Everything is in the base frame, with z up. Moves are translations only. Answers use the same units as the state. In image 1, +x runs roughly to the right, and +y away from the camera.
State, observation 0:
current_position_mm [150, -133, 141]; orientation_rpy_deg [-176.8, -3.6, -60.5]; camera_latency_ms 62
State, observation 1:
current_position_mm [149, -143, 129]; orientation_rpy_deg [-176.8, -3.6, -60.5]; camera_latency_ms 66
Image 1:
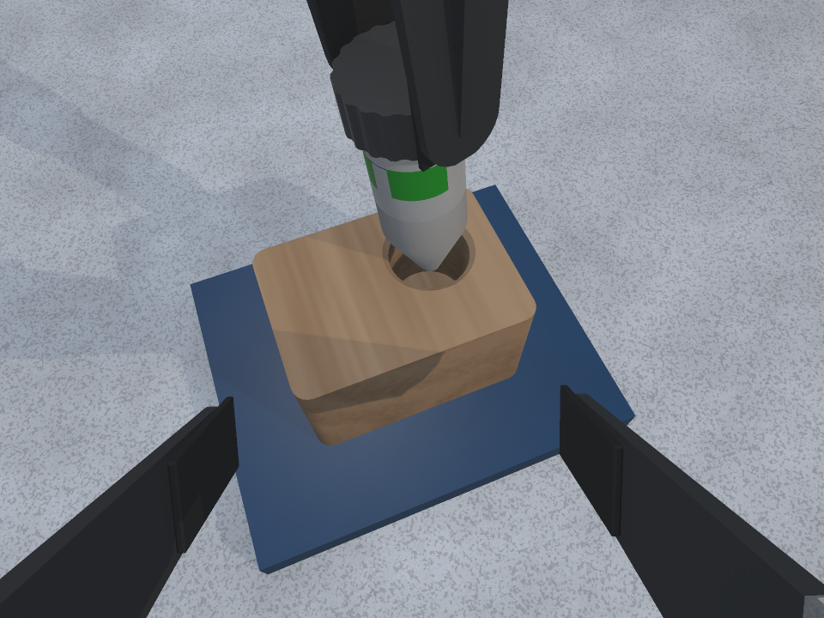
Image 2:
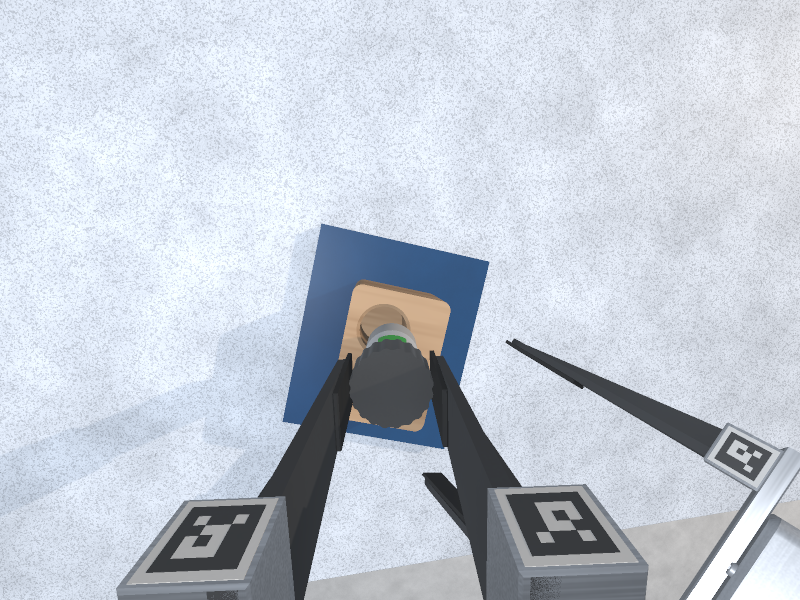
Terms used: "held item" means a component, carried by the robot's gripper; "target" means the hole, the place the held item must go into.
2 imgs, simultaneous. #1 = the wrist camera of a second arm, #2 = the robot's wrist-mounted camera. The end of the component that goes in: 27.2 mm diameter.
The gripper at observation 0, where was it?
[150, -133, 141]
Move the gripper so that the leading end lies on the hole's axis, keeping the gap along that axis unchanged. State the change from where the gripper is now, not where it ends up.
[0, 6, 0]
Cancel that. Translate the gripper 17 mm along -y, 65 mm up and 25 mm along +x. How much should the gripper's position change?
[25, -17, 65]
